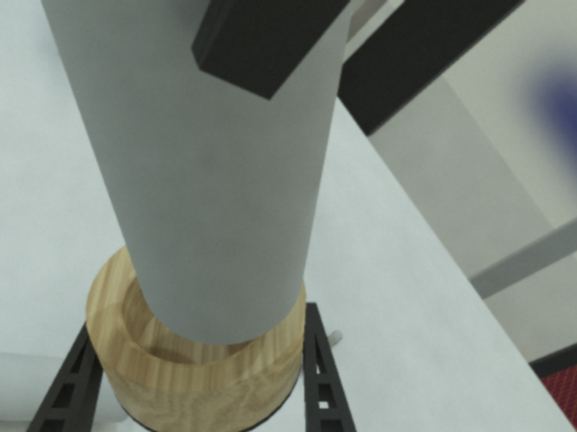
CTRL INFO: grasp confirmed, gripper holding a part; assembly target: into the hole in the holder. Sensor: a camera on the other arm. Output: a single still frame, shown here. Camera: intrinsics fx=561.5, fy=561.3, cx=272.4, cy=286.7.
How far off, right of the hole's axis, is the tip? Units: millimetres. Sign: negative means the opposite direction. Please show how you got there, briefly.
Tip at (222, 269), hole at (197, 295)
Gap along the axis ≈ 14.0 mm
Pushed straight in, it lands at (226, 312)
Its miss has a component of 27.3 px right
Scale that way ≈ 4.55 px/mm
Offset = 27.3 / 4.55 = 6.0 mm
So: +6.0

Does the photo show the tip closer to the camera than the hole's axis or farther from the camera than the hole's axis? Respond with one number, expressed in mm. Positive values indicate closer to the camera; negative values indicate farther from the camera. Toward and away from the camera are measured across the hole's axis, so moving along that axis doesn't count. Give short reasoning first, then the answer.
Tip at (222, 269), hole at (197, 295)
Gap along the axis ≈ 14.0 mm
Pushed straight in, it lands at (226, 312)
Its miss has a component of 21.3 px closer to the camera
Scale that way ≈ 3.53 px/mm
Offset = 21.3 / 3.53 = 6.0 mm
So: +6.0

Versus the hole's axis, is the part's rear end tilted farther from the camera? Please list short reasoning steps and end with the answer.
If it were straight, the part would be seen about 42° from end-on
It's seen about 30° from end-on
Its rear end leans 42 - 30 = 12° closer to the camera, so its tip points farther from the camera
So: No
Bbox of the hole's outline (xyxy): [120, 241, 271, 358]
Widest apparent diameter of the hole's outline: 152 px
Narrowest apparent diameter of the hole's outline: 116 px
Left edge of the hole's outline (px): (120, 305)
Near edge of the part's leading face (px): (233, 344)
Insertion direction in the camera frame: [0.00, 0.64, 0.77]
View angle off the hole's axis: 40°
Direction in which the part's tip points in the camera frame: [-0.04, 0.47, 0.88]
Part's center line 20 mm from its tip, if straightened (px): (214, 192)
